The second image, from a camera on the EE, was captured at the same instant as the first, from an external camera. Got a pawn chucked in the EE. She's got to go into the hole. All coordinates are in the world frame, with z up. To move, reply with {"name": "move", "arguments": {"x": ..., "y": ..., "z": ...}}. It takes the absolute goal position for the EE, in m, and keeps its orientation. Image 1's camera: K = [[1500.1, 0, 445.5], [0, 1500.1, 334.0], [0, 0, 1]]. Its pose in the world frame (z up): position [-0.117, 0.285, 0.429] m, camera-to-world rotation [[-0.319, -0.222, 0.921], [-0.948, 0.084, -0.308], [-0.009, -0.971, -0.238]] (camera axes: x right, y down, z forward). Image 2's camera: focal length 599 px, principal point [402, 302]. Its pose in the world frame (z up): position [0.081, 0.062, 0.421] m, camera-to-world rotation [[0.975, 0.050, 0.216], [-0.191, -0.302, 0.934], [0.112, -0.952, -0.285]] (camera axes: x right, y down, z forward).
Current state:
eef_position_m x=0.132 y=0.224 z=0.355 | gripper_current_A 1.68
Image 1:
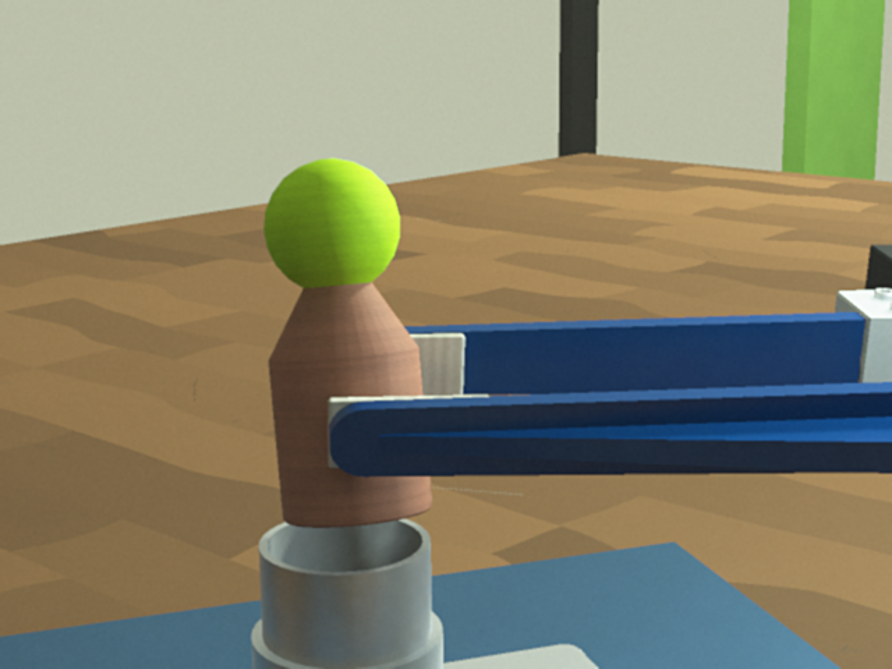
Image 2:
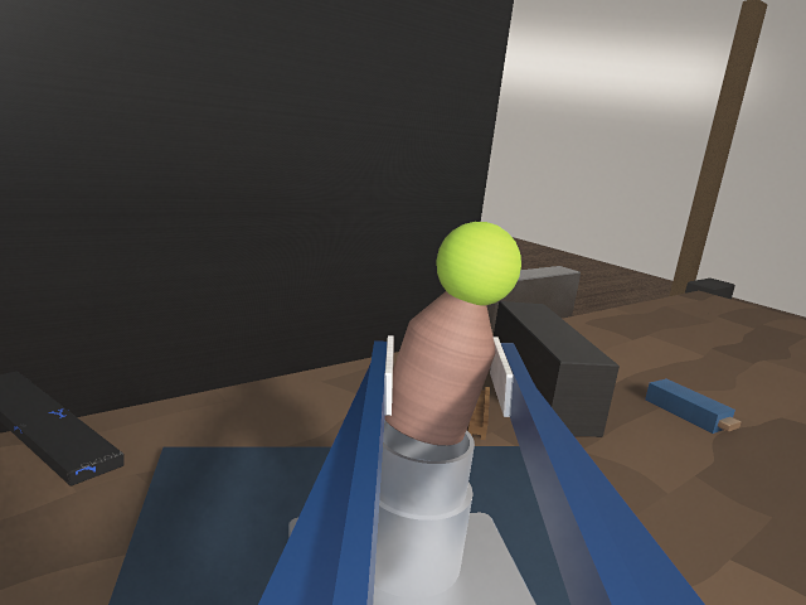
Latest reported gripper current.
1.68 A
